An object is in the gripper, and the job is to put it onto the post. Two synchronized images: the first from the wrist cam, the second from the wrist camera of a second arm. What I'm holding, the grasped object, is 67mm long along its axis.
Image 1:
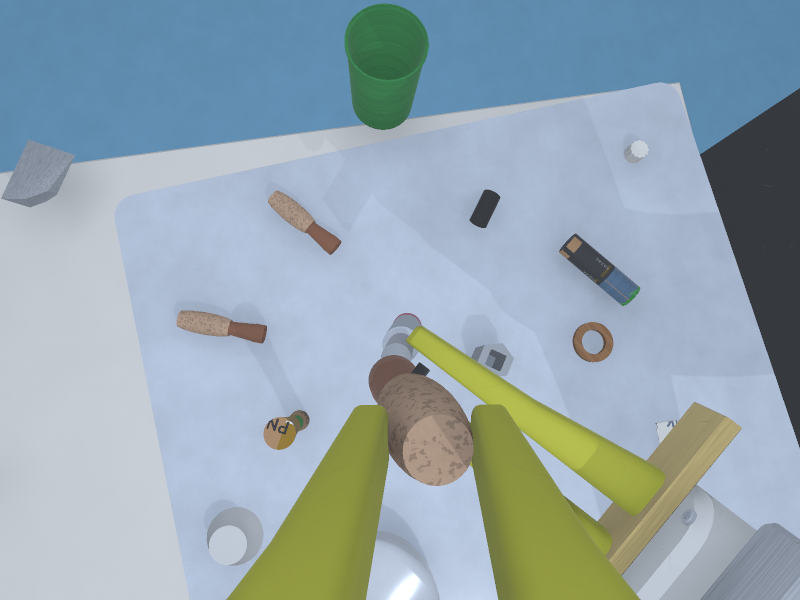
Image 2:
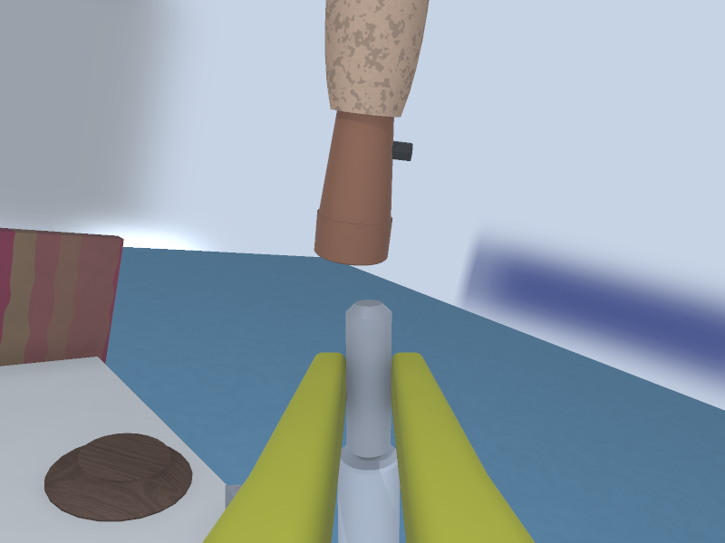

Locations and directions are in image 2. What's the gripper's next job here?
Swing the object's back end 6.2 degrees left and 8.3 degrees to the far side, pivoting on its leading end. Move the object 3.6 mm right and 2.5 mm to the far side. Then slide it straight on.
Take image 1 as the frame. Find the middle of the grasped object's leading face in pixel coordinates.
[393, 379]
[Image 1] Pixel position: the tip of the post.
[395, 359]
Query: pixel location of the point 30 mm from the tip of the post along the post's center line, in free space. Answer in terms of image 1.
[389, 377]
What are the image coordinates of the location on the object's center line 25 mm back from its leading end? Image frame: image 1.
[405, 398]
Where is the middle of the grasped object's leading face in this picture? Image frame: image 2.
[350, 253]
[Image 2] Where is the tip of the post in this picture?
[368, 303]
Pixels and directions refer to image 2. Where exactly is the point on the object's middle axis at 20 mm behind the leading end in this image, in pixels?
[361, 152]
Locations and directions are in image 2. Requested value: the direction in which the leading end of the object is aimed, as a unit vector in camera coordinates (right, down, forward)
[-0.11, 0.94, 0.32]
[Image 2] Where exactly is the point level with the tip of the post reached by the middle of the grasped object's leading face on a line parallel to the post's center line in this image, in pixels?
[351, 306]
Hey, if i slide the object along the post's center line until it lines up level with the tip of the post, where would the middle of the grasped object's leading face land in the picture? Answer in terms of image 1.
[395, 373]
